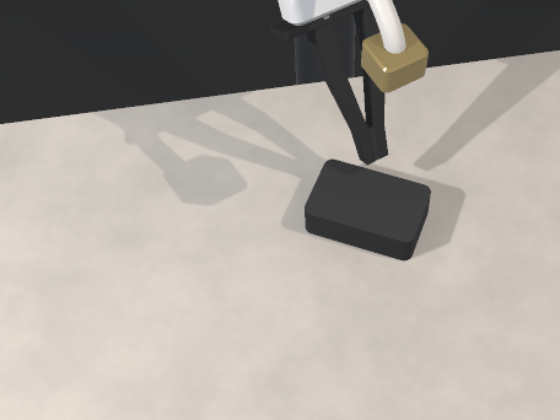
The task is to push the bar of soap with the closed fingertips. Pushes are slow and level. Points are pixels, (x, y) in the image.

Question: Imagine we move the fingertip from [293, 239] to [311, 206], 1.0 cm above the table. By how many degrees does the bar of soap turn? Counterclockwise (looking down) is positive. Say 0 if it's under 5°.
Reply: -22
